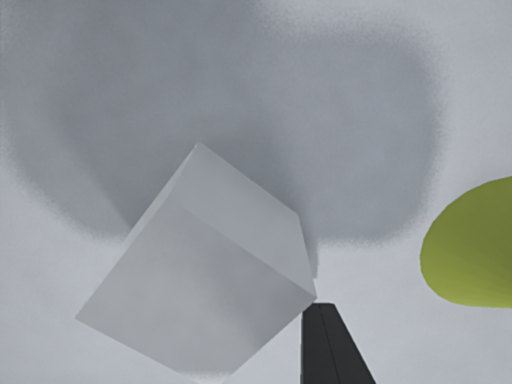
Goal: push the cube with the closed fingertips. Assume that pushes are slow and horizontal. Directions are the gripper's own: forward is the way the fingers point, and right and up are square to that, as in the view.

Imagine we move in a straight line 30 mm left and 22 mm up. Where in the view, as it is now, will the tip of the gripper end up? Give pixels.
(237, 260)

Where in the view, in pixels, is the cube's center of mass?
(205, 257)

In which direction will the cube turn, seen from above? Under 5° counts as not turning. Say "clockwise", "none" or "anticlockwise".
none

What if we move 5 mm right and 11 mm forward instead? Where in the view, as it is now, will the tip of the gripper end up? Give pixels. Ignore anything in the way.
(325, 289)
